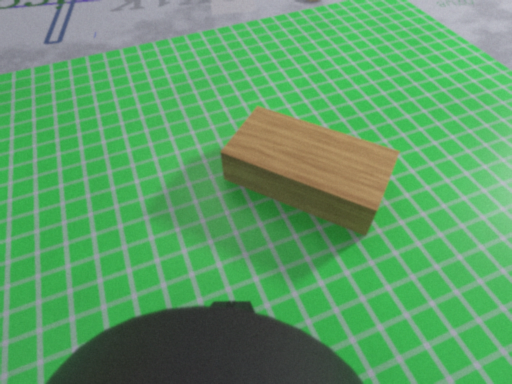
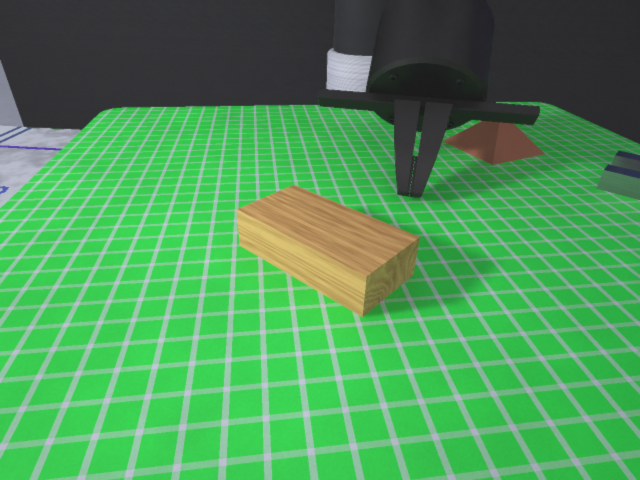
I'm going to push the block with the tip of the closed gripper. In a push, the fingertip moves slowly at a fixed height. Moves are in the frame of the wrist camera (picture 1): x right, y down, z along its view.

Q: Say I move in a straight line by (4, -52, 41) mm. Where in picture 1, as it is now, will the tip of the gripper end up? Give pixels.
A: (246, 165)

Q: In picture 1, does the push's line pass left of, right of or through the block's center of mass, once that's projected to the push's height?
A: Left of it

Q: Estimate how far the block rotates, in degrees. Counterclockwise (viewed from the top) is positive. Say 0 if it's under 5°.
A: -17
